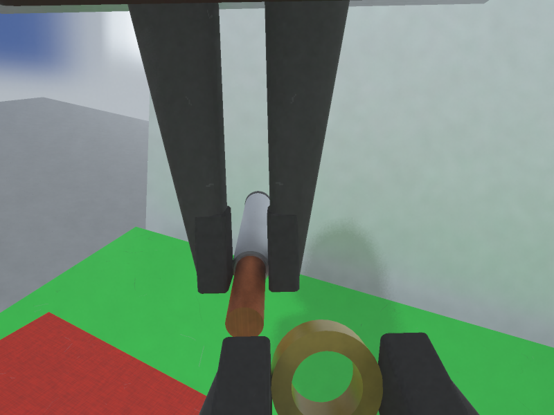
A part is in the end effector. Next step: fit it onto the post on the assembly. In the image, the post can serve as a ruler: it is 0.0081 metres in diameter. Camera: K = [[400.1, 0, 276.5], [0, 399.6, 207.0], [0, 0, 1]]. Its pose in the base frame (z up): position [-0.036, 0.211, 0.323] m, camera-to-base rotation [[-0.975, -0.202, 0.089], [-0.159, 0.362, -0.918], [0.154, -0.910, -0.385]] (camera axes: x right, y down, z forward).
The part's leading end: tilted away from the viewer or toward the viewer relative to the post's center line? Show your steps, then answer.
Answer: If it were straight, the part would be seen about 41° from end-on
It's seen about 21° from end-on
Its back end leans 41 - 21 = 20° toward the viewer, so its leading end points away from the viewer
Answer: Away
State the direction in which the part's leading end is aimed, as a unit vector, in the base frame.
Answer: [0.10, -0.90, -0.42]
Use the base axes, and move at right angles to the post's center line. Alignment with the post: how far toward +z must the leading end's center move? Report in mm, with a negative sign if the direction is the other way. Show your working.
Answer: Move to the right ≈ -14.4 mm, along [-0.97, -0.17, 0.17]
Move away from the viewer ≈ 0.6 mm, along [-0.18, 0.05, -0.98]
z: -14.4 × 0.17 + 0.6 × -0.98 = -3.0 mm
Answer: -3.0
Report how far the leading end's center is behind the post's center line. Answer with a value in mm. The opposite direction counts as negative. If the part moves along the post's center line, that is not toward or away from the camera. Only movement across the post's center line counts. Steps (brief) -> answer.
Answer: Leading end at [321, 369], post at [244, 324]
Gap along the axis ≈ 14.8 mm
Pushed straight on, it lands at [313, 319]
Its miss has a component of 2.6 px toward the viewer
Scale that way ≈ 4.09 px/mm
Offset = 2.6 / 4.09 = 0.6 mm
Answer: -0.6
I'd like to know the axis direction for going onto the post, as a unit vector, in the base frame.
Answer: [0.16, -0.98, -0.08]
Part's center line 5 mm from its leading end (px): [325, 380]
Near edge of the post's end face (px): [243, 307]
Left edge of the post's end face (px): [225, 324]
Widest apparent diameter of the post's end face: 39 px
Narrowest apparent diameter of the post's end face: 33 px
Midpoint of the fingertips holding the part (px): [324, 368]
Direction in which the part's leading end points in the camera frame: [-0.02, 0.04, 1.00]
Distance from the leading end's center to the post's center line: 14.4 mm
